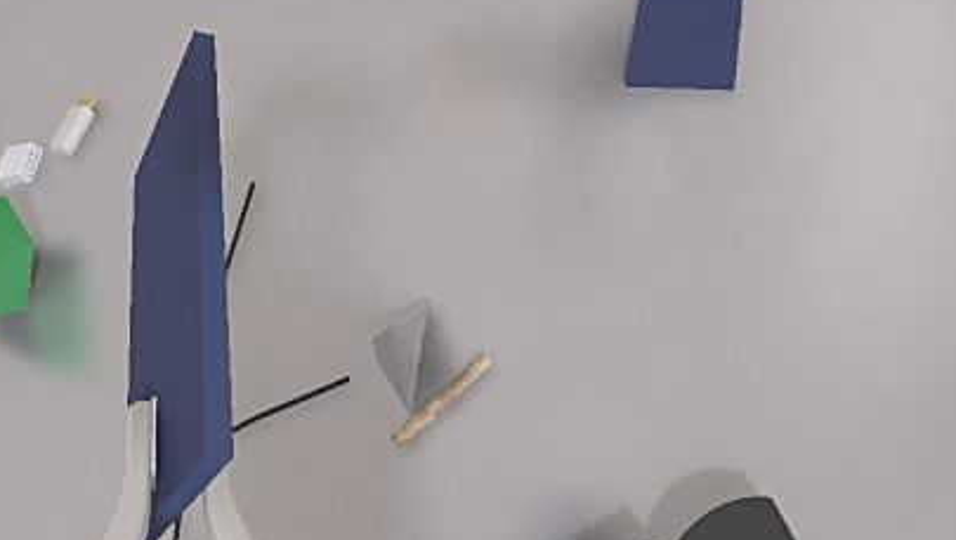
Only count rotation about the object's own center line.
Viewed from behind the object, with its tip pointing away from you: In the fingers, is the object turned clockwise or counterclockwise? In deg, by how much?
17 degrees clockwise
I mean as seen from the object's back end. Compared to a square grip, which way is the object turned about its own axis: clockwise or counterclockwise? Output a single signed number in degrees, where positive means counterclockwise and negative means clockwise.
-17
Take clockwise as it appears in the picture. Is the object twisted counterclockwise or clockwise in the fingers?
clockwise
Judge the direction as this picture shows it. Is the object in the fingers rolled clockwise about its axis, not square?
yes
